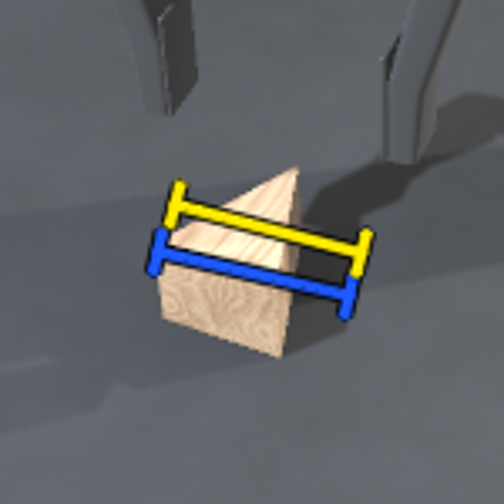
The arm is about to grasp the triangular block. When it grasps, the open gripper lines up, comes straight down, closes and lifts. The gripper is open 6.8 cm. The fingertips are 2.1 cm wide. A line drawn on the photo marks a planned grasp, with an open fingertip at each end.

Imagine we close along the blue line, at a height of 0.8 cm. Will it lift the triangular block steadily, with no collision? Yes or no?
Yes
